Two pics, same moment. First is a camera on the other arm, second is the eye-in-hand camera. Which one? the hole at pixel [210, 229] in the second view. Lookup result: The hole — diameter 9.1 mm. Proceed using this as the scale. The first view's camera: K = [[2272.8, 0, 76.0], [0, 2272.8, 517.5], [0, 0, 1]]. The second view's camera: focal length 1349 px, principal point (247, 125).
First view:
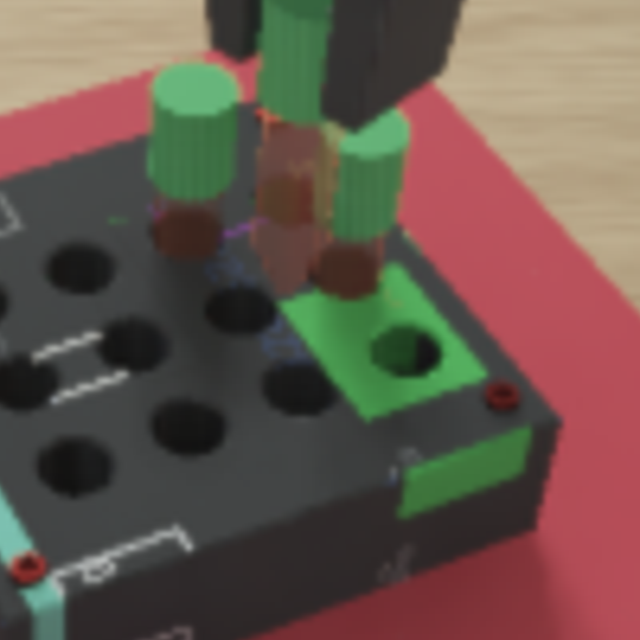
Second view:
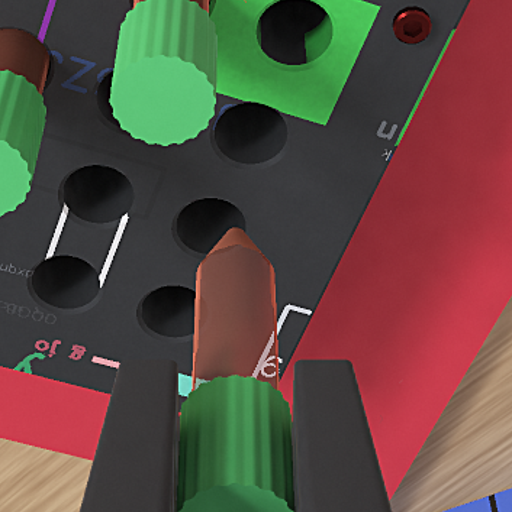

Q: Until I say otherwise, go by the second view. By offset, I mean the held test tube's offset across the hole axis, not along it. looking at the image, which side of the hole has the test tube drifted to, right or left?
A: right
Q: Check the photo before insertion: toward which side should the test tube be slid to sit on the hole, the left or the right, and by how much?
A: The left, 3.0 mm
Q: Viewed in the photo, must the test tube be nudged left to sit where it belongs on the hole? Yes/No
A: Yes
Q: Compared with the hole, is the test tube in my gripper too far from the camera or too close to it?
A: It's too close to the camera.
